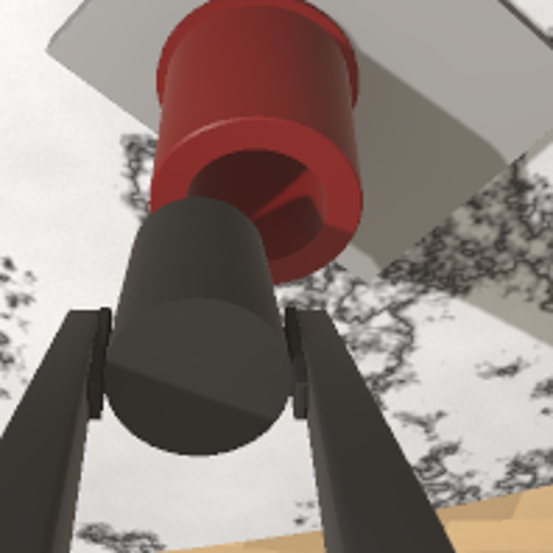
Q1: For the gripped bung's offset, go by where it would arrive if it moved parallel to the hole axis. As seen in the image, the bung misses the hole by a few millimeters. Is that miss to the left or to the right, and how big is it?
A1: To the left, 8.7 mm
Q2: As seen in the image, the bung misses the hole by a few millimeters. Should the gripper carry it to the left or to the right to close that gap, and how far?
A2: To the right, 8.7 mm
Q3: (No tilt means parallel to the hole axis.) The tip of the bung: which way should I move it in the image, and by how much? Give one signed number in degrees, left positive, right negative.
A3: -2.6°
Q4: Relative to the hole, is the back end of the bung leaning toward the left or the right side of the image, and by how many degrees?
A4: Toward the right side, 2.6 degrees
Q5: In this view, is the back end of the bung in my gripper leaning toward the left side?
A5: No
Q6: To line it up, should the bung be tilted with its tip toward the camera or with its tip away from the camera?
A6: Tilt it 14.7° with its tip toward the camera.
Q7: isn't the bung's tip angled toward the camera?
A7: no
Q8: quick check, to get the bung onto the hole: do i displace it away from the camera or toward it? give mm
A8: toward the camera, 3.7 mm
